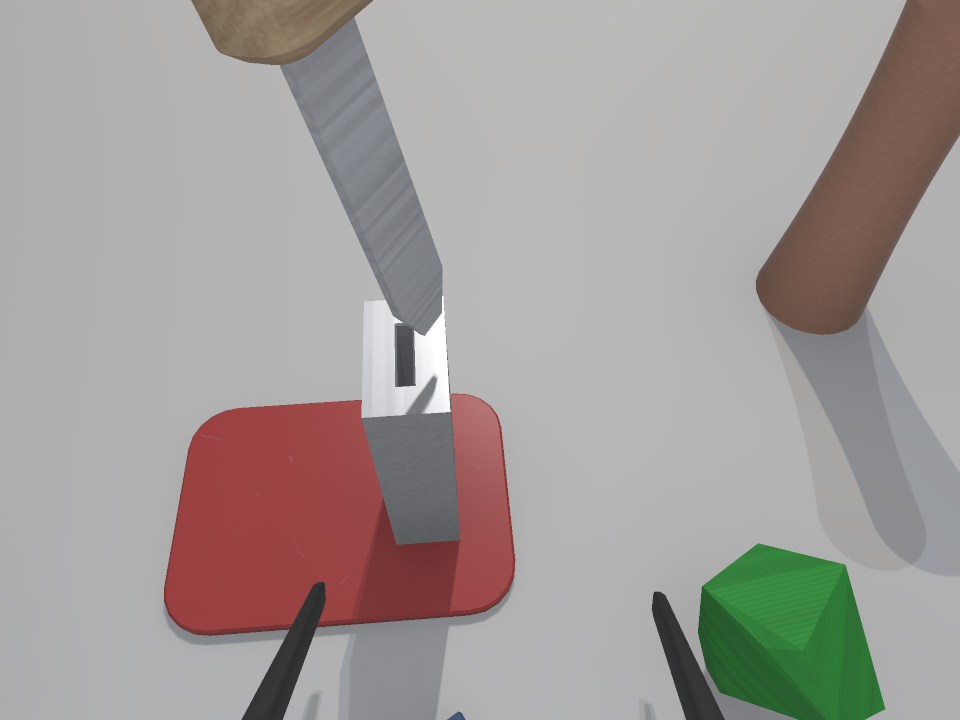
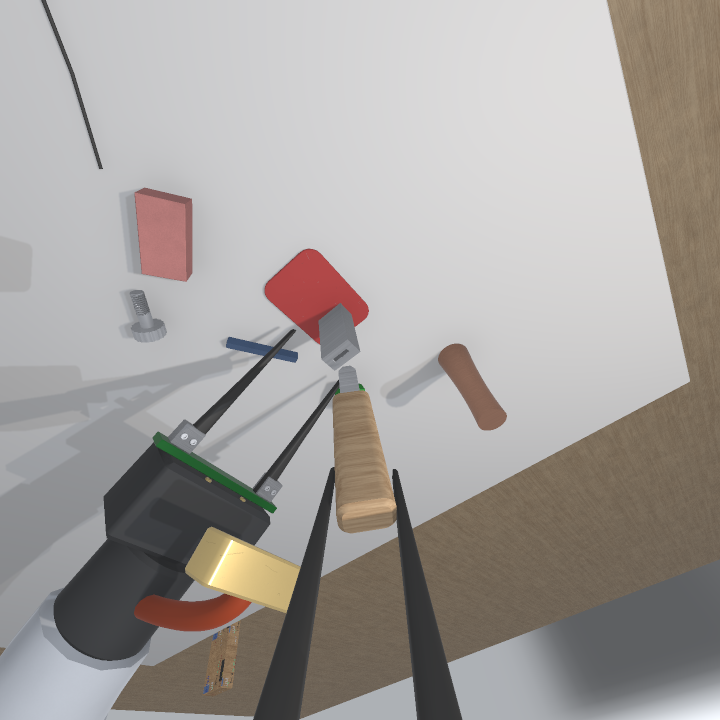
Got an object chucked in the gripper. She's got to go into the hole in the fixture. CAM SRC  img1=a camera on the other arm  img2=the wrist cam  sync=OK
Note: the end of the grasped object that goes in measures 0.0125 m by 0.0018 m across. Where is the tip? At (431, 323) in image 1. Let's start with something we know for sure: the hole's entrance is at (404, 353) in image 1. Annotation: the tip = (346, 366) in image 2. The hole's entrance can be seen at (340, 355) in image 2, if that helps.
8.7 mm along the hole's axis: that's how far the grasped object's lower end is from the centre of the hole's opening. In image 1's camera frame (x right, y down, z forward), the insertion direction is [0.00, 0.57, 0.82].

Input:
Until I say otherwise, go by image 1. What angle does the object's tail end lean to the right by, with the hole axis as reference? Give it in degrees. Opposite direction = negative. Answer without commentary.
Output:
-11
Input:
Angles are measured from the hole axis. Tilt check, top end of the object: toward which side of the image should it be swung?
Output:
Right
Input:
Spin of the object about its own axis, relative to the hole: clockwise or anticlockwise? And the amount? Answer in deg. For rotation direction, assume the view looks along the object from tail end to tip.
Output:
Clockwise, 34°
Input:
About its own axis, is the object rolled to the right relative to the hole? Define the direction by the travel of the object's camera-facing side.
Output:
No
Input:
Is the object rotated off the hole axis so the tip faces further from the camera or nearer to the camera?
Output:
Nearer
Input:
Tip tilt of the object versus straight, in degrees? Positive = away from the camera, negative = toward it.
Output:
-8°
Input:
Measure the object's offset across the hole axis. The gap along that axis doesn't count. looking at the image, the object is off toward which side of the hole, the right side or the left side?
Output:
the right side
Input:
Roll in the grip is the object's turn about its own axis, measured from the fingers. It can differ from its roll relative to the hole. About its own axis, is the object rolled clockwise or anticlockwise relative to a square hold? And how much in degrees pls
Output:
Anticlockwise, 7°
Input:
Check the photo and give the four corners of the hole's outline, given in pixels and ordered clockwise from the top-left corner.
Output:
(396, 324), (411, 323), (413, 384), (397, 385)
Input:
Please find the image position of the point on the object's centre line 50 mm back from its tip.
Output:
(320, 46)
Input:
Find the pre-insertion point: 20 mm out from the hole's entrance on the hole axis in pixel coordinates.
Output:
(393, 281)
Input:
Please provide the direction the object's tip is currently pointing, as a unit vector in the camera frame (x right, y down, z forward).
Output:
[0.22, 0.64, 0.74]
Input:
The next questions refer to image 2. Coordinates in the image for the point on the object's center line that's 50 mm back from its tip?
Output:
(350, 398)
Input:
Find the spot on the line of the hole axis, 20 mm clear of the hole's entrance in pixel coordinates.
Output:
(343, 371)
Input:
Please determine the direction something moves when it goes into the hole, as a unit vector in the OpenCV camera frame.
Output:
[-0.13, -0.58, 0.80]
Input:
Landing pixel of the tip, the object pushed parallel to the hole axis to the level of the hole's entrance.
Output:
(345, 359)
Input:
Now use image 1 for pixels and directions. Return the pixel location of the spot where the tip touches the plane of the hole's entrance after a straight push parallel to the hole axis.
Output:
(434, 352)
